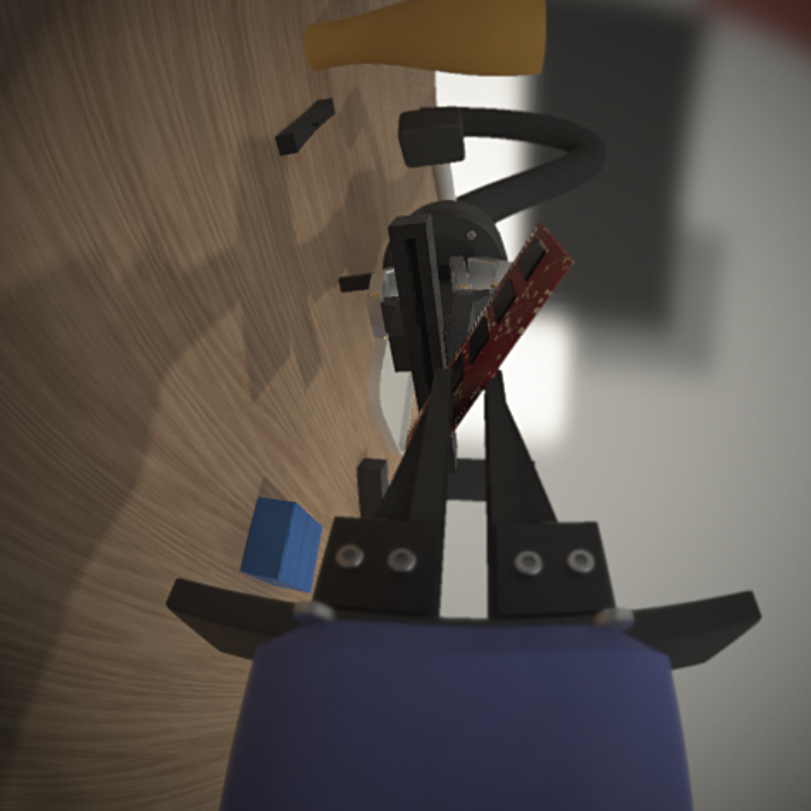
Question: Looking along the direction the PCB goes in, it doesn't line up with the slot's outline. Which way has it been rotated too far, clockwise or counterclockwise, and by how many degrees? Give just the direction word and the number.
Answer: clockwise 33
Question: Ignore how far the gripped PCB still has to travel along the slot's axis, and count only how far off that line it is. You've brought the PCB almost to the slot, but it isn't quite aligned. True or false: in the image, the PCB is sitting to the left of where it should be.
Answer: False
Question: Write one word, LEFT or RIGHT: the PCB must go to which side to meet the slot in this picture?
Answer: LEFT
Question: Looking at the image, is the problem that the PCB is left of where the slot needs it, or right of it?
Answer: It's right of it.
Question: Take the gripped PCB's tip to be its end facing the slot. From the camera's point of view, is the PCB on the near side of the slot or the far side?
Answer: The near side.
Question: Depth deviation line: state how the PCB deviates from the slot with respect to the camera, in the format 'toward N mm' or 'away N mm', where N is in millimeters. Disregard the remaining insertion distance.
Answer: toward 13.2 mm
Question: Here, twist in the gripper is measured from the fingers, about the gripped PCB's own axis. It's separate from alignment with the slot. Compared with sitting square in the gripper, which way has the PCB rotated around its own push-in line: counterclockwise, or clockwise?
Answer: It has rotated clockwise, by 28 degrees.
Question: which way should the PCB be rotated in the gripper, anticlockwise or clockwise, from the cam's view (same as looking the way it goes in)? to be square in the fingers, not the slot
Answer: anticlockwise
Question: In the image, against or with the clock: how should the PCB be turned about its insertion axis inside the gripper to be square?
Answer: against the clock
